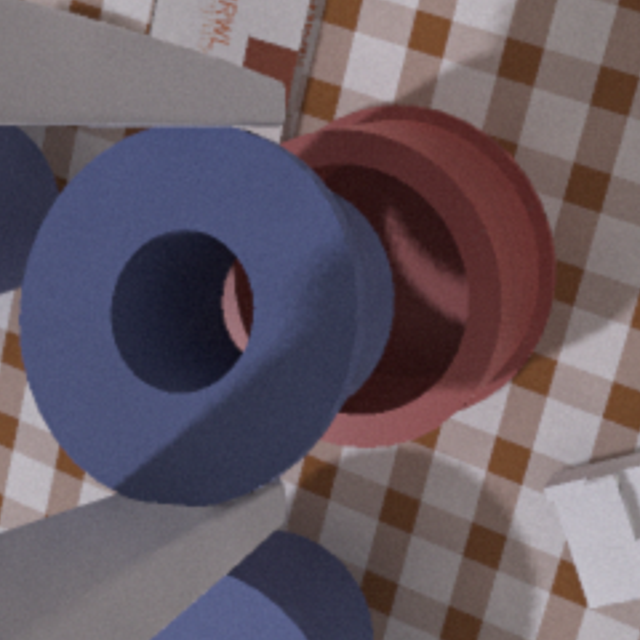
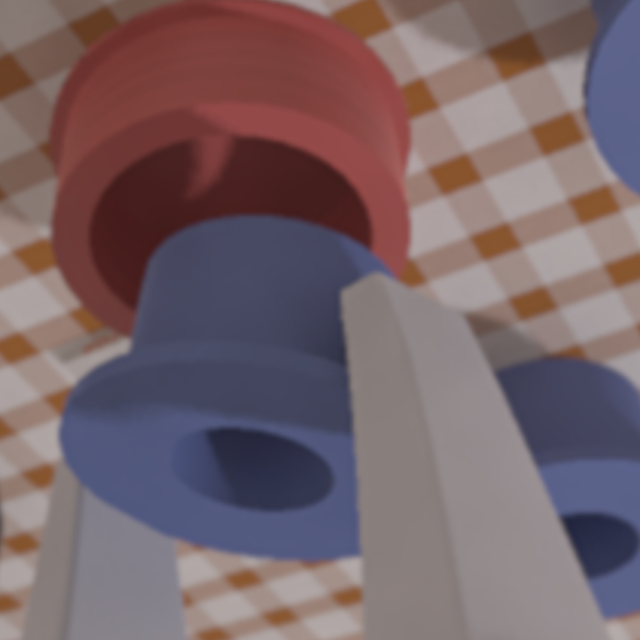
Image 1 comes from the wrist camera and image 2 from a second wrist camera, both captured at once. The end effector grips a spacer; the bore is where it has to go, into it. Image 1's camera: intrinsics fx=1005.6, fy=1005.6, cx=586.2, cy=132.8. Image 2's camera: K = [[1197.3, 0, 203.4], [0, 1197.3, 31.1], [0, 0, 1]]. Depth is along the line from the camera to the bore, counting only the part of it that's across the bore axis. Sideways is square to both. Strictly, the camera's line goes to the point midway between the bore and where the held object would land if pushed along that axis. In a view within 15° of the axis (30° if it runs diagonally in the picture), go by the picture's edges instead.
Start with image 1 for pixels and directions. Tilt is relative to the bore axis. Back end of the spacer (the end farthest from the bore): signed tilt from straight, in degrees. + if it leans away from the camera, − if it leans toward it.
-6°
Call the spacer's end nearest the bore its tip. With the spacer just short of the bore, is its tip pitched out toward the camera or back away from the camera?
Back away from the camera
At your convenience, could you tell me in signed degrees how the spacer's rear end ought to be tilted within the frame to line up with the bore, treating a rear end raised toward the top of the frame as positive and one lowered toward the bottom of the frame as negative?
-10°
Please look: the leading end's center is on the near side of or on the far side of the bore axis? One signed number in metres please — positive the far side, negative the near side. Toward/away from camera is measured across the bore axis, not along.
+0.0058
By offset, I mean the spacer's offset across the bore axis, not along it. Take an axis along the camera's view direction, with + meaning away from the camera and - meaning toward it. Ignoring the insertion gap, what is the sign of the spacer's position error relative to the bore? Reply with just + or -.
+
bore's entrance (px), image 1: [348, 290]
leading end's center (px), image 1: [283, 300]
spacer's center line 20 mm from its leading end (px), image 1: [183, 310]
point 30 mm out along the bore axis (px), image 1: [202, 365]
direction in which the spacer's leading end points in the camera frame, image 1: [0.22, 0.11, 0.97]
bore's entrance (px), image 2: [230, 243]
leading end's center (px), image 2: [273, 299]
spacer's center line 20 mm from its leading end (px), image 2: [251, 467]
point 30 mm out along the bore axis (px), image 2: [232, 478]
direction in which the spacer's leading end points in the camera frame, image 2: [0.15, -0.67, 0.72]
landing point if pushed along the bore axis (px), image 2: [272, 269]
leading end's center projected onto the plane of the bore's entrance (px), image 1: [302, 291]
